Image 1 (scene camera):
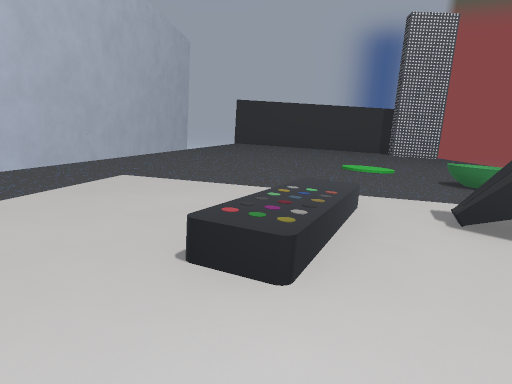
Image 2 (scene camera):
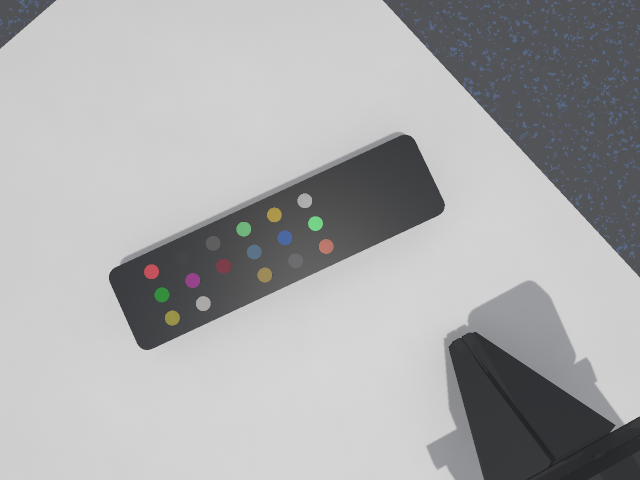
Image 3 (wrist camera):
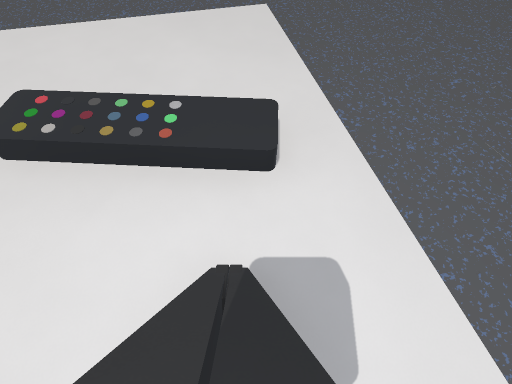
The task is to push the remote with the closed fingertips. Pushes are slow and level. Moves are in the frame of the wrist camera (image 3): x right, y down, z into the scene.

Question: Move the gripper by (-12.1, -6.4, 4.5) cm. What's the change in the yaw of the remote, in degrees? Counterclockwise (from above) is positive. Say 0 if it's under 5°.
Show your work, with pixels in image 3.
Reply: The push goes from (229, 274) to (29, 140).
In image 3, it goes mostly left.
The center of mass is at (140, 128). Projected to the push's height, it's at (142, 133).
The push's line passes below the center of mass.
Pushing left, below the center of mass, turns it clockwise.
Answer: -8

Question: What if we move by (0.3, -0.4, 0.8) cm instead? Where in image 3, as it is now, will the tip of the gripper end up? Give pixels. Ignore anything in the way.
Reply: (237, 260)
